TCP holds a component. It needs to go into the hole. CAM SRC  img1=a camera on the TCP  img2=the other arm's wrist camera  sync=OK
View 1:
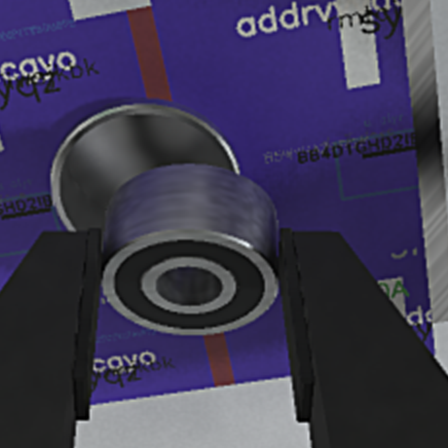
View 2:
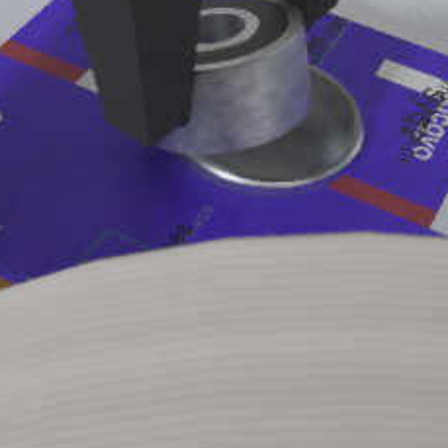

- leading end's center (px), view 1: [191, 221]
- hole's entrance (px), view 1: [144, 190]
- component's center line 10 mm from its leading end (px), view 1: [189, 281]
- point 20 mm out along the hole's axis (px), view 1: [141, 276]
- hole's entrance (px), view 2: [266, 113]
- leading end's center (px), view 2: [222, 106]
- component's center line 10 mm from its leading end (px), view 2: [212, 35]
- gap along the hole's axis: 3.6 mm
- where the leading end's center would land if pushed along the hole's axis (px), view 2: [220, 128]
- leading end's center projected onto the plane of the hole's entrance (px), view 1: [191, 206]
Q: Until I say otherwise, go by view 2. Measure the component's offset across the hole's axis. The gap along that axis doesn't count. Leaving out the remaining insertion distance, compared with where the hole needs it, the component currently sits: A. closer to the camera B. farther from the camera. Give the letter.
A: A
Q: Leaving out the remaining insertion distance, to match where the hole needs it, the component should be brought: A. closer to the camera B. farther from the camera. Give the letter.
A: B
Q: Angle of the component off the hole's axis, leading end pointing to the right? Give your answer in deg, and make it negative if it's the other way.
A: +13
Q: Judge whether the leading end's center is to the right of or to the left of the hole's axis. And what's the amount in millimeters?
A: 5.7 mm left
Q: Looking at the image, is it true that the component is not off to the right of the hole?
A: Yes
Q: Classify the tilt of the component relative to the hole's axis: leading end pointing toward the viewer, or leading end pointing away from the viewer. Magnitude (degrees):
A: 11 deg toward
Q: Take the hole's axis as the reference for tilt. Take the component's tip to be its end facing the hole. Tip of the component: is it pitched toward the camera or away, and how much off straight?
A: Toward, 11°
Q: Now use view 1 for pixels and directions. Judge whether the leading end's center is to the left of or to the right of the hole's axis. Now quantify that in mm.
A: 6.3 mm right
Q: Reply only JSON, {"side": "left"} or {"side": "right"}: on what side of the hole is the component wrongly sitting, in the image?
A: {"side": "right"}
